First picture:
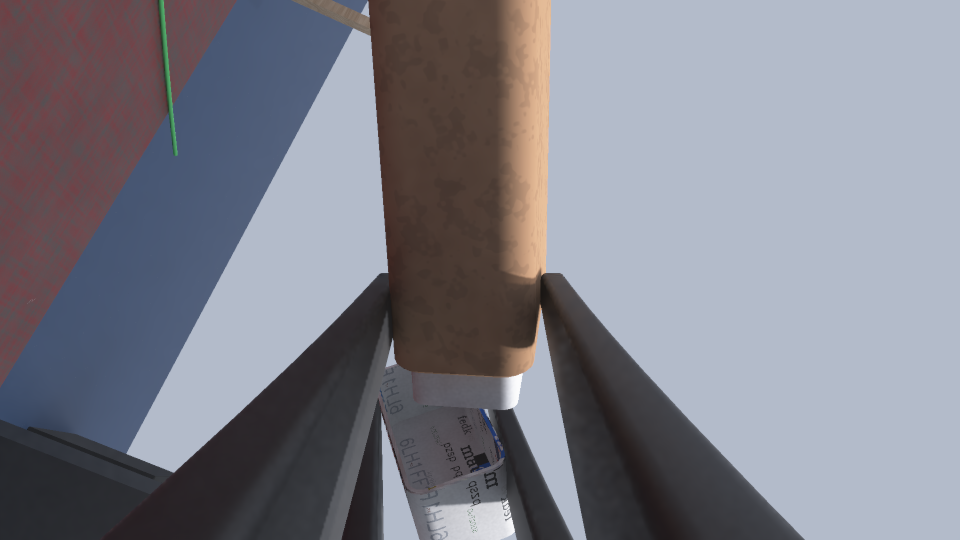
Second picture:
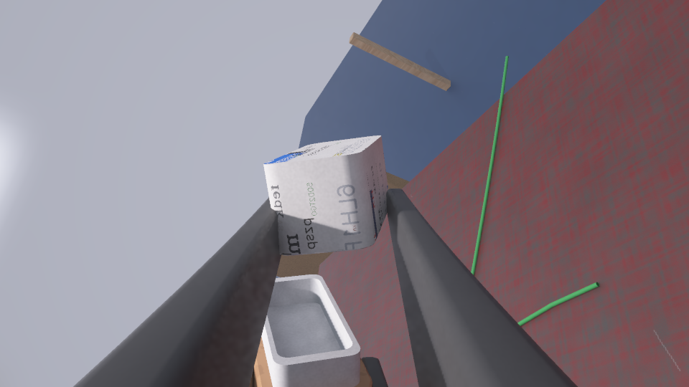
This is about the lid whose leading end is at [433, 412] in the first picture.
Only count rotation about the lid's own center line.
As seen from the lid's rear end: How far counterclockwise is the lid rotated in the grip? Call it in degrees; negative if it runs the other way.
-10.0
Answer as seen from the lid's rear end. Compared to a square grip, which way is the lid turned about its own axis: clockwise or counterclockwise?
Clockwise
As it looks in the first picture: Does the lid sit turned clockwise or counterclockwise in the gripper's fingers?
Counterclockwise
